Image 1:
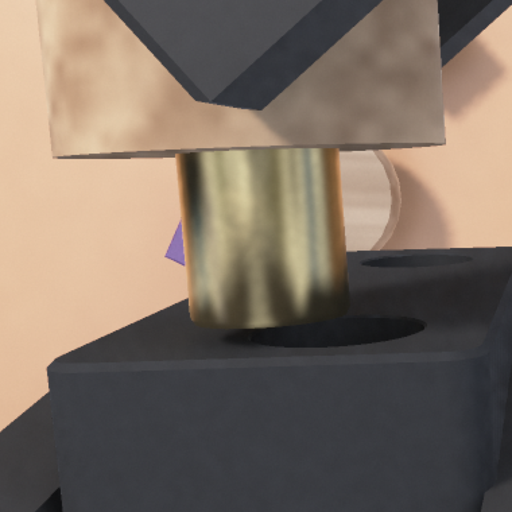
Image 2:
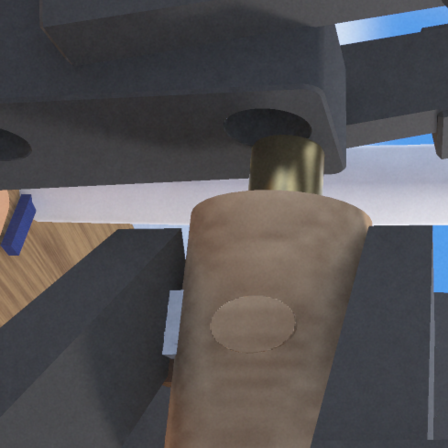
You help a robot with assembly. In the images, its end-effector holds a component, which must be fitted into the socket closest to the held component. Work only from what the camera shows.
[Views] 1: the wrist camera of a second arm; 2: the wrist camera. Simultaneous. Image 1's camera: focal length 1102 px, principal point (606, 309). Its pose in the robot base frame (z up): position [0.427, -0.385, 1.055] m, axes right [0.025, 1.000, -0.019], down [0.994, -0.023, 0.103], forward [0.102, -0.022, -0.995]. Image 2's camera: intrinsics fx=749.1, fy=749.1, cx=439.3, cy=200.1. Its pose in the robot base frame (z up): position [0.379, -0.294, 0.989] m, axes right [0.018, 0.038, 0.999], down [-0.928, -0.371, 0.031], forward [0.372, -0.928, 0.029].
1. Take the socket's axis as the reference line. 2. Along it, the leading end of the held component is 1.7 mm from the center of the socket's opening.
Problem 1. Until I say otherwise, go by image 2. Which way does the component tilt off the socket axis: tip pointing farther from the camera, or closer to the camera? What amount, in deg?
Closer, 1.3 degrees
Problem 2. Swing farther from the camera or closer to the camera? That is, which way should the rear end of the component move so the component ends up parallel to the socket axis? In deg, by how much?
Closer, 1.3 degrees
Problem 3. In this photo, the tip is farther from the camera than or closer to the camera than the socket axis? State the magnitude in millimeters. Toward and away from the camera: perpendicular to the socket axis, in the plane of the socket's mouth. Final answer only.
Farther, 4.1 mm
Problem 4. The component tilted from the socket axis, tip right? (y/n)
Yes
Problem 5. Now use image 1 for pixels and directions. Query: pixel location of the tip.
(272, 317)
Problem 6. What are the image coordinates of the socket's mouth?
(338, 330)
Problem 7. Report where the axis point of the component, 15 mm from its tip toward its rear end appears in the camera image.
(257, 133)
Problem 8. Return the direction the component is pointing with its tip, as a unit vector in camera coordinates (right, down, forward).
[0.04, 0.99, 0.13]
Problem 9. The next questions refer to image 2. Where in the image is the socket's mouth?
(267, 129)
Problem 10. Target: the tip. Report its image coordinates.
(288, 149)
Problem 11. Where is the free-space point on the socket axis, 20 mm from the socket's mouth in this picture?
(263, 240)
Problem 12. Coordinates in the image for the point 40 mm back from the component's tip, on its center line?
(273, 381)
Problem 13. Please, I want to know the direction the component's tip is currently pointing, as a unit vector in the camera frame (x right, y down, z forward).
[-0.01, -0.93, 0.36]
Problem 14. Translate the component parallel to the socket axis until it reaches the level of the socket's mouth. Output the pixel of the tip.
(288, 141)
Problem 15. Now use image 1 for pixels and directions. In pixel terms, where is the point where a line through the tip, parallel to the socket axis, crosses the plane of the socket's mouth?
(273, 337)
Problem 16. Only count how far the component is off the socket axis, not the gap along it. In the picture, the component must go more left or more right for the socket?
More right
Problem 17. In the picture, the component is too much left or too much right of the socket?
Too much left
